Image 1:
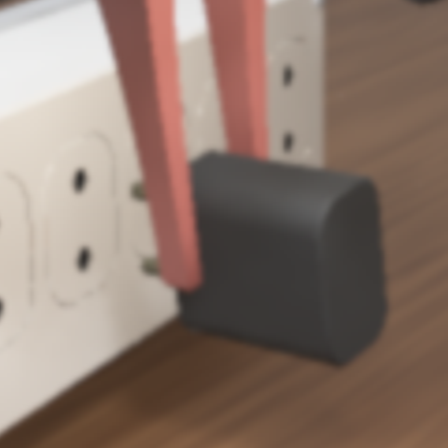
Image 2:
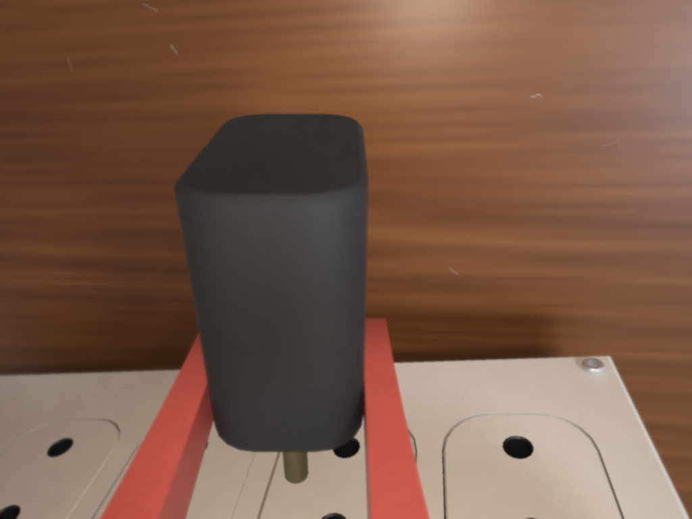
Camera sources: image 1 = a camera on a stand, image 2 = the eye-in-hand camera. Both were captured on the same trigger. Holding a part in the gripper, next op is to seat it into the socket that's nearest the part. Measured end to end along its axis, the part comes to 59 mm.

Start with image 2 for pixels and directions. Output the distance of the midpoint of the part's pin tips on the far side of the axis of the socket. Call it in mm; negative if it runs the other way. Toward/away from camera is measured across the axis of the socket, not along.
4.6
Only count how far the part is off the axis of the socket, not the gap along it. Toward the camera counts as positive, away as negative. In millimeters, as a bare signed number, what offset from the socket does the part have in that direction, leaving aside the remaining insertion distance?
-4.6
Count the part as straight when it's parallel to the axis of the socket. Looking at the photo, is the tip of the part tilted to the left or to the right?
To the left.
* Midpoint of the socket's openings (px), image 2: (339, 484)
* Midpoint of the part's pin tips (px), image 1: (139, 228)
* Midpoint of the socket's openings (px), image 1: (82, 220)
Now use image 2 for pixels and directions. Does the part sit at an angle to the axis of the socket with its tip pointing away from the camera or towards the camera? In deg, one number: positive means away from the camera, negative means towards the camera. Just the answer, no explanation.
4.0
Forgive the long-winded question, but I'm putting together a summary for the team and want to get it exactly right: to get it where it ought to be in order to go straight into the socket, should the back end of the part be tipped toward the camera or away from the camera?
Away
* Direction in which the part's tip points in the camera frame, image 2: [0.00, 0.87, 0.49]
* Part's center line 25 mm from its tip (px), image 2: (294, 333)
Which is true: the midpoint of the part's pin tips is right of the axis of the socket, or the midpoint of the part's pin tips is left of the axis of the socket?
Left
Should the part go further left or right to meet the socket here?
right
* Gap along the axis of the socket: 11.4 mm
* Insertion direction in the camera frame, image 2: [0.15, 0.88, 0.45]
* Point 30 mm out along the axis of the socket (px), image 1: (197, 237)
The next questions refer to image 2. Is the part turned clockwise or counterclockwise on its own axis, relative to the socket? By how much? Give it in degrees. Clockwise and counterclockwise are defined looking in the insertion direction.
7.9° counterclockwise
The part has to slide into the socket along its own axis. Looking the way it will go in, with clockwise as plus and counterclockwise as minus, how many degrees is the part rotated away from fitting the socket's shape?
-7.9°
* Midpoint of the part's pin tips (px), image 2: (300, 434)
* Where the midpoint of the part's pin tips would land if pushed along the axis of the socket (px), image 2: (311, 474)
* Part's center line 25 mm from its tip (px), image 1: (227, 246)
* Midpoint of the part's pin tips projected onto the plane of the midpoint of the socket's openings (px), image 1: (97, 221)
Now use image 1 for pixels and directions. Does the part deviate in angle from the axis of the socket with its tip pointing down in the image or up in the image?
Up
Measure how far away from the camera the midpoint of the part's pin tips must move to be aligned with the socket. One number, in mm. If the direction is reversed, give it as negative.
-6.9
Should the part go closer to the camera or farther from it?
Closer
